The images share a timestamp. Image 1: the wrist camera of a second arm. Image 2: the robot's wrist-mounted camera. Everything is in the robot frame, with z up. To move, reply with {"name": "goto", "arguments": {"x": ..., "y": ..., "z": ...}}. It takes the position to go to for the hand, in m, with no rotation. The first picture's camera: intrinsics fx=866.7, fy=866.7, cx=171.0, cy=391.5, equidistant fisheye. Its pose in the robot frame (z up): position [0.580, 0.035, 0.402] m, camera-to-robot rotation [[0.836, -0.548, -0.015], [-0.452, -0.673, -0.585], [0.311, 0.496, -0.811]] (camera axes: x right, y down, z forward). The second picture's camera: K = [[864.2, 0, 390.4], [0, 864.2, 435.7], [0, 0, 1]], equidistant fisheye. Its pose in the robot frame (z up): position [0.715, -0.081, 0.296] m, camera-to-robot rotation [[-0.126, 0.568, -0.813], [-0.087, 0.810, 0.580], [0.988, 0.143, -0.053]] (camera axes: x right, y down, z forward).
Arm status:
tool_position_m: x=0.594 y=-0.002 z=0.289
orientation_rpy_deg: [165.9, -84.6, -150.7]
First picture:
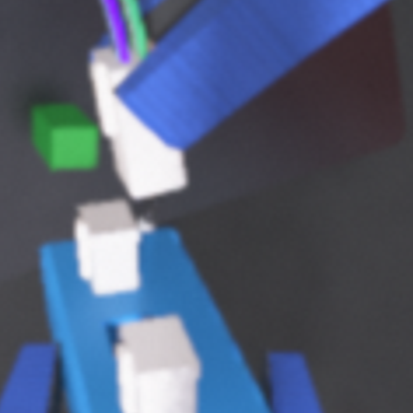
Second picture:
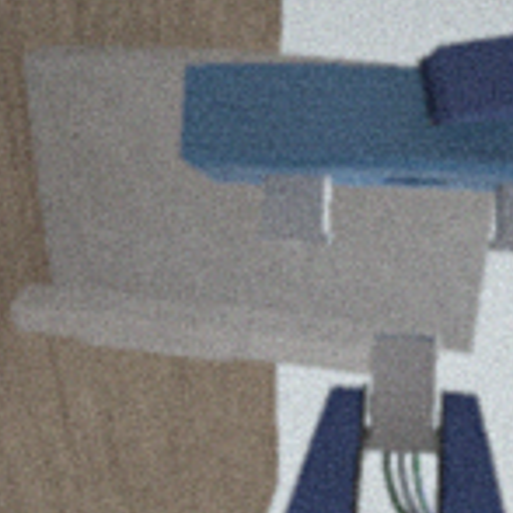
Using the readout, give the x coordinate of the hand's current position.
0.594
